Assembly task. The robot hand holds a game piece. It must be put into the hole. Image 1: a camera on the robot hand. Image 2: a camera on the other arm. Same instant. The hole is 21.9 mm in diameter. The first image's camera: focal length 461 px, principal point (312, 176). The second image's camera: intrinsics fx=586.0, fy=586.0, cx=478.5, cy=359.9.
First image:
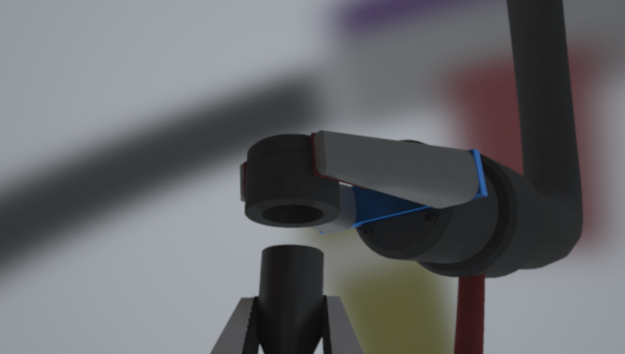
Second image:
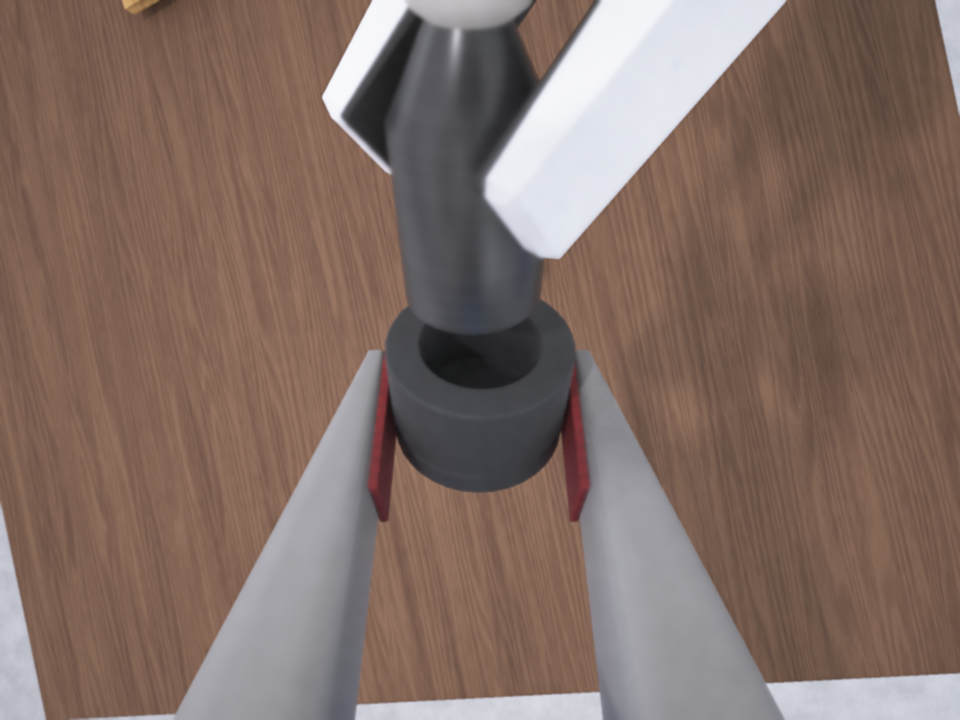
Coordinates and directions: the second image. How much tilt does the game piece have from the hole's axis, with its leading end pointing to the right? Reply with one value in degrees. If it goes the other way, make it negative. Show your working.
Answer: Leading end at (473, 291)
30 mm back along its center line: (470, 96)
If it were straight, that would be at (476, 100)
The difference has a component of 6.3 px to the left
At about 8.23 px/mm, that's 6.3 / 8.23 = 0.8 mm
Its back end leans asin(0.8 / 30) = 2° that way, so its leading end points to the right
Answer: +2

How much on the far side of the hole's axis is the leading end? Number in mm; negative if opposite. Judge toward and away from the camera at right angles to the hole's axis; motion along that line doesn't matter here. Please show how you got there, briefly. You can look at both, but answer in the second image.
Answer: The second image: leading end at (473, 291), hole at (480, 341)
The first image: leading end at (292, 252), hole at (292, 214)
Let g be the gap along the axis, d the offset away from the second image's camera, and s the offset to the right in the second image
s ≈ -1.4 mm
In the second image it looks 7.9 mm out along the axis: 0.71 g + 0.71 d + 0.01 s = 7.9
In the first image it looks 12.7 mm out along the axis: 0.95 g - 0.22 d - 0.21 s = 12.7
Solving: g = 12.7 mm, d = -1.6 mm
Answer: -1.6

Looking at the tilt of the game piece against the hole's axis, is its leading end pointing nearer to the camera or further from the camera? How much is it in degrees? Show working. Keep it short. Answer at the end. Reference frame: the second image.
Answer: If it were straight, the game piece would be seen about 50° from end-on
It's seen about 52° from end-on
Its back end leans 52 - 50 = 2° further from the camera, so its leading end points nearer to the camera
Answer: 2° nearer

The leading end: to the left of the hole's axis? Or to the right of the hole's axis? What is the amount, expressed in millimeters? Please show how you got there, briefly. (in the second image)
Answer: Leading end at (473, 291), hole at (480, 341)
Gap along the axis ≈ 12.7 mm
Pushed straight in, it lands at (472, 347)
Its miss has a component of 7.8 px to the left
Scale that way ≈ 5.72 px/mm
Offset = 7.8 / 5.72 = 1.4 mm
Answer: 1.4 mm left
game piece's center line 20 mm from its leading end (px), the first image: (290, 312)
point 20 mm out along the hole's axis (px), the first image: (292, 272)
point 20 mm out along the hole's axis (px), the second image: (483, 248)
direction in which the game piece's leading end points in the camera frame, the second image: [0.01, 0.71, 0.70]
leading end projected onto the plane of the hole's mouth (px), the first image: (292, 216)
